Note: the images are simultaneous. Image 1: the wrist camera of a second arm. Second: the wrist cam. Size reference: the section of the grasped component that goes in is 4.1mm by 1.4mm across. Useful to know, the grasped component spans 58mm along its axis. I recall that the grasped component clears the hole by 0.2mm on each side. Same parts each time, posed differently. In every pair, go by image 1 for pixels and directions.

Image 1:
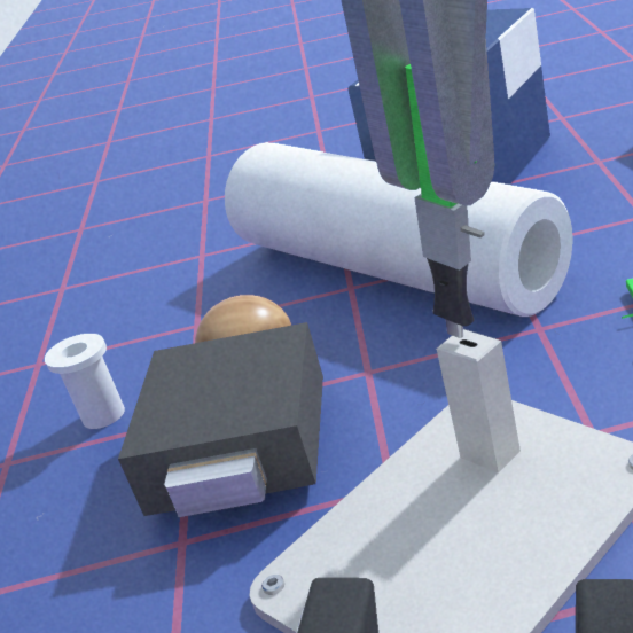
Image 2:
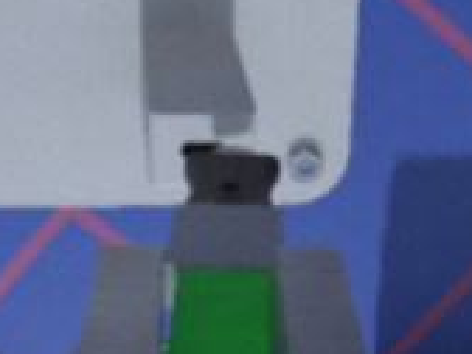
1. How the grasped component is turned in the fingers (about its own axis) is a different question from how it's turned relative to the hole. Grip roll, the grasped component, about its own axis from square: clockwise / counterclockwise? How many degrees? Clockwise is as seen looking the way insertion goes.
0 degrees
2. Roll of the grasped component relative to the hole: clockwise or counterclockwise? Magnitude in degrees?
0 degrees
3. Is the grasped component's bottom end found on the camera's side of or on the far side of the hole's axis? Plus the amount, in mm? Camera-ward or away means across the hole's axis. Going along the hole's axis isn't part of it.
Far side, 2 mm
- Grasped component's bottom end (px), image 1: (455, 334)
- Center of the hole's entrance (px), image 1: (468, 343)

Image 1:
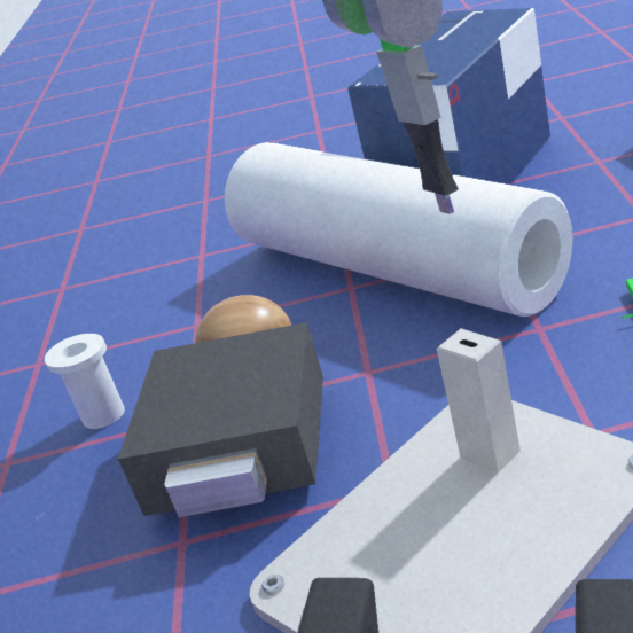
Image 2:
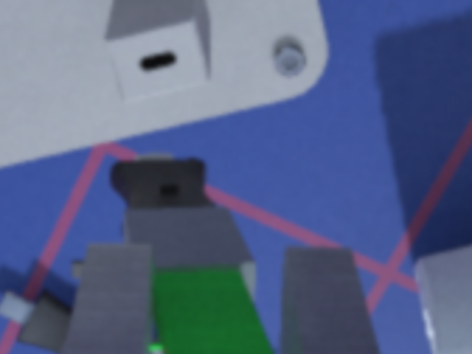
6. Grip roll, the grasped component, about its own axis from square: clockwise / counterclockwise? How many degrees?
0 degrees
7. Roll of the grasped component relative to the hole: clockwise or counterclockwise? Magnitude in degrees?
Clockwise, 15 degrees
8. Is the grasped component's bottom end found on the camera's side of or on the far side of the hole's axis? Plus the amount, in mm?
Far side, 1 mm
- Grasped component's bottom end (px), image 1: (447, 211)
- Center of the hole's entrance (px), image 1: (468, 343)

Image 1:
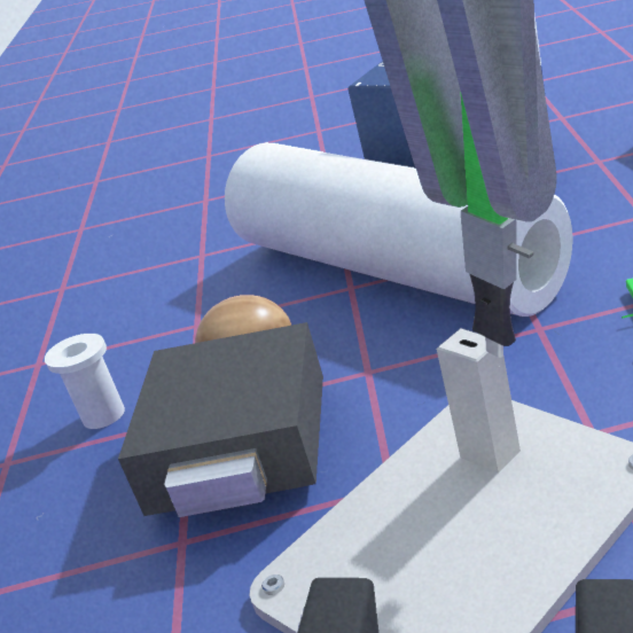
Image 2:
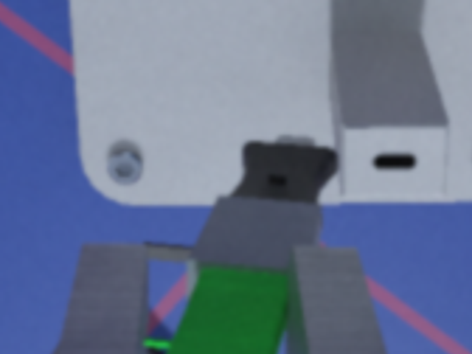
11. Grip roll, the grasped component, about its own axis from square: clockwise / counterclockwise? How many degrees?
0 degrees
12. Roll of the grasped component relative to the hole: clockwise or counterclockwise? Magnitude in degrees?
Clockwise, 3 degrees
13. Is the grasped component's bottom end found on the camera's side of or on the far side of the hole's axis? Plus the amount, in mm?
Camera's side, 10 mm
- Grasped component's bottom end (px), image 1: (494, 352)
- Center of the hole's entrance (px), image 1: (468, 343)
